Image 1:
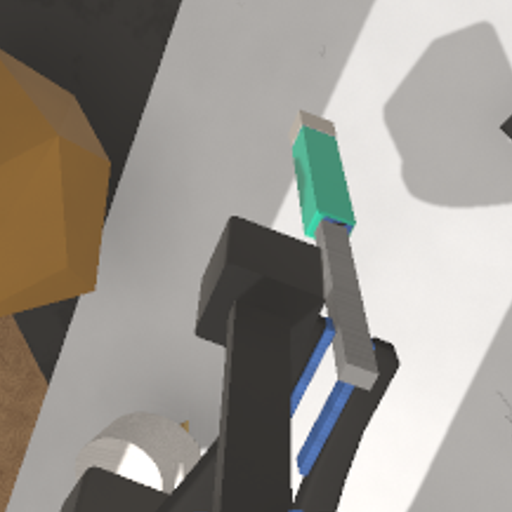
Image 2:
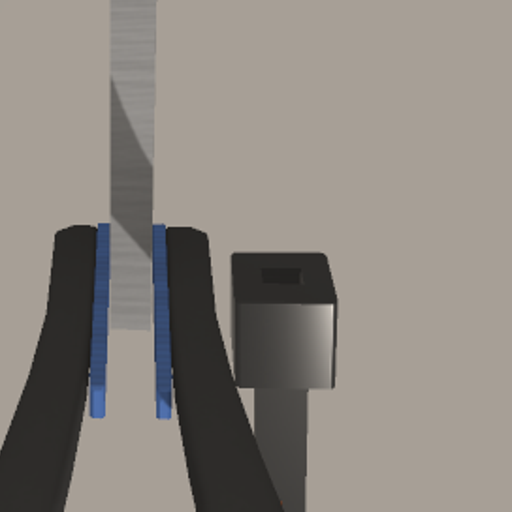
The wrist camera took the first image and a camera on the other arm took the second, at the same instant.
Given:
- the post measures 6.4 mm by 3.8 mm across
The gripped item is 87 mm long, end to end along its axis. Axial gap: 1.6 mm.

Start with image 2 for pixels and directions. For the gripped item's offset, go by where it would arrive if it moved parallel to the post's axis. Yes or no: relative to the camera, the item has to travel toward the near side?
Yes
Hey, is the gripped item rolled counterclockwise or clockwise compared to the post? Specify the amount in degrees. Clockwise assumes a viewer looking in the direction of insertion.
0°
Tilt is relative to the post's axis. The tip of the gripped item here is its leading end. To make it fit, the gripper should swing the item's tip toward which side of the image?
Right
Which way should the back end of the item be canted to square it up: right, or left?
It should be canted left.
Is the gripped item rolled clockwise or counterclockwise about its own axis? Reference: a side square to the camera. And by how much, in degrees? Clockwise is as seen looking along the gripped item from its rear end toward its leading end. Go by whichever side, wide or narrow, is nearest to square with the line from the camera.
Clockwise, 6°
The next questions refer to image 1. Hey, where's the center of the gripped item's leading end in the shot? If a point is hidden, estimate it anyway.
(261, 265)
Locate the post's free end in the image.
(358, 377)
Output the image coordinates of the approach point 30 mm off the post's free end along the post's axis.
(378, 483)
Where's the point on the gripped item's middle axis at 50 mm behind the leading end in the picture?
(254, 442)
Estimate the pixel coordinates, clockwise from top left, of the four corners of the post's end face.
(346, 363), (378, 374), (369, 390), (337, 380)
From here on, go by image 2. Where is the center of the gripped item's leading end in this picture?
(282, 275)
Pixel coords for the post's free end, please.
(130, 321)
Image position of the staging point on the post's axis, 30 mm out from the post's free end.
(129, 468)
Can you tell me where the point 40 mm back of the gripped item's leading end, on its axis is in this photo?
(279, 460)
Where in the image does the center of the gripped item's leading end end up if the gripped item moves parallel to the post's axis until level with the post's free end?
(282, 268)
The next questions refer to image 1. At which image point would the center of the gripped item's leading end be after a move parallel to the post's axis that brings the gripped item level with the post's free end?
(261, 260)
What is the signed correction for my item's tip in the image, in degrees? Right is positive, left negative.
-3°
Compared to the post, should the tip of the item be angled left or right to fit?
Left.
